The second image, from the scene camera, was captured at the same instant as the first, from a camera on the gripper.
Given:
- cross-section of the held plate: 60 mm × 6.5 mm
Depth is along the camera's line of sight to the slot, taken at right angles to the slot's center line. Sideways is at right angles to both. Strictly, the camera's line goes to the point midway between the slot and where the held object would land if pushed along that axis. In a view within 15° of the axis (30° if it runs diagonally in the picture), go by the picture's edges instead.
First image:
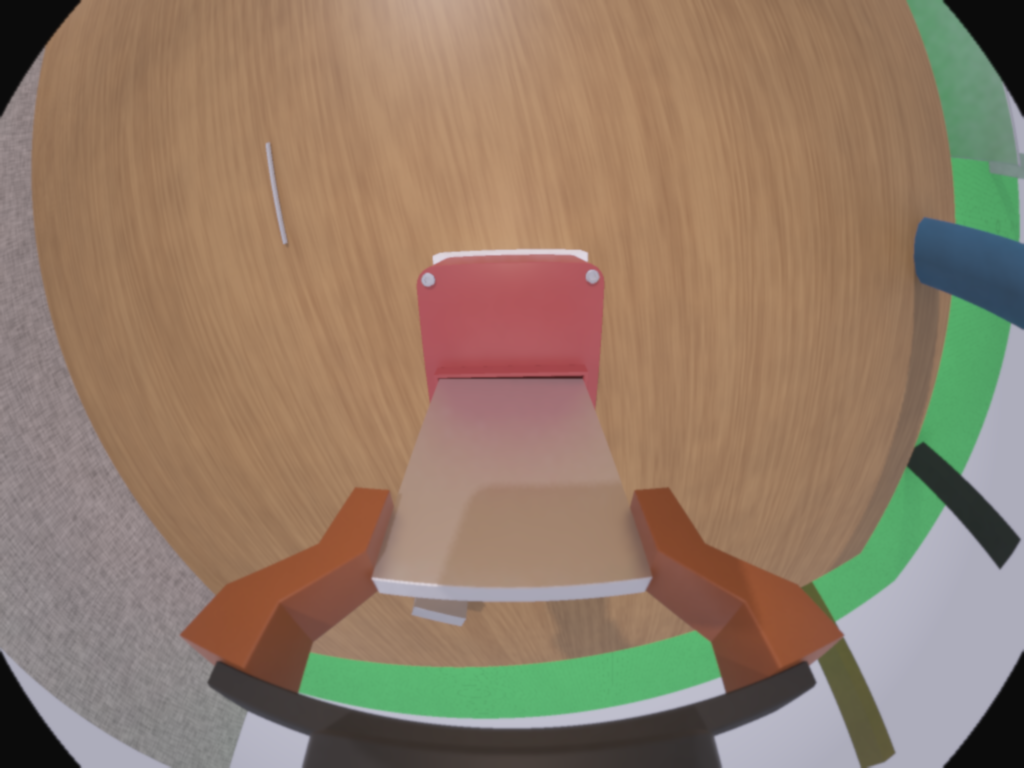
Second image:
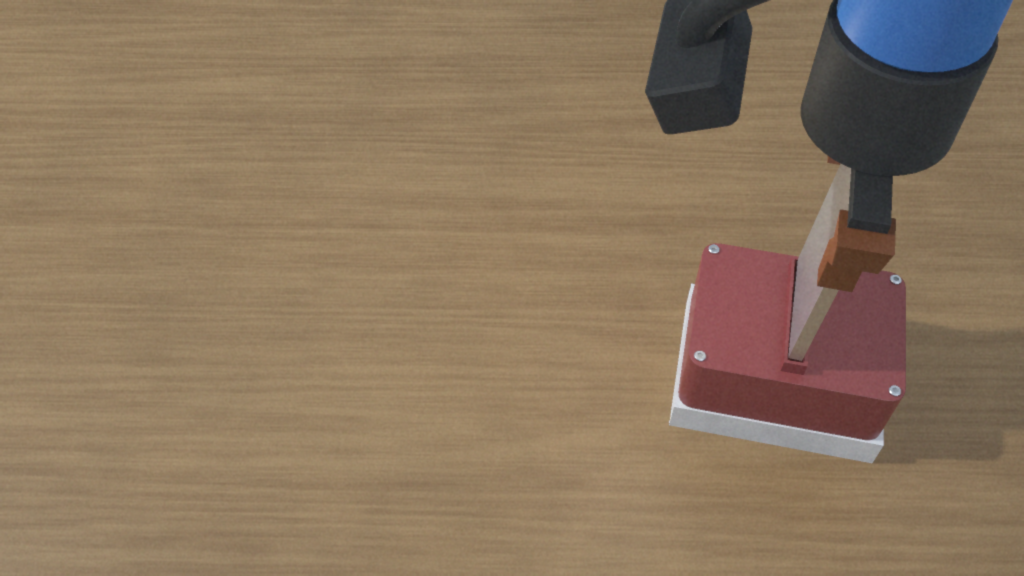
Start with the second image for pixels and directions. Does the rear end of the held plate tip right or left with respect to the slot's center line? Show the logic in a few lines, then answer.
Leading end at (799, 308)
50 mm back along its center line: (829, 247)
If it were straight, that would be at (824, 246)
The difference has a component of 4.6 px right
At about 2.29 px/mm, that's 4.6 / 2.29 = 2.0 mm
Its rear end leans asin(2.0 / 50) = 2° that way, so its leading end points left
Final answer: Right

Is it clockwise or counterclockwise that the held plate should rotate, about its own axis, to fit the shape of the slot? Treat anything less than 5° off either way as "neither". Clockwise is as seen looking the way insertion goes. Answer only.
neither

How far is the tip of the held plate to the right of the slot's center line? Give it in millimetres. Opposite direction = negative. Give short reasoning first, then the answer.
Leading end at (799, 308), slot at (799, 308)
Gap along the axis ≈ 0.4 mm
Pushed straight in, it lands at (799, 308)
Its miss has a component of 0.0 px left
Scale that way ≈ 2.11 px/mm
Offset = 0.0 / 2.11 = 0.0 mm
Final answer: 0.0
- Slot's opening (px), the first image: (511, 385)
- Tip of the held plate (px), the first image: (511, 385)
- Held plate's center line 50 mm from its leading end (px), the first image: (511, 464)
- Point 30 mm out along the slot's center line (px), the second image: (813, 273)
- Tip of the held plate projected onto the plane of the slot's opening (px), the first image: (511, 385)
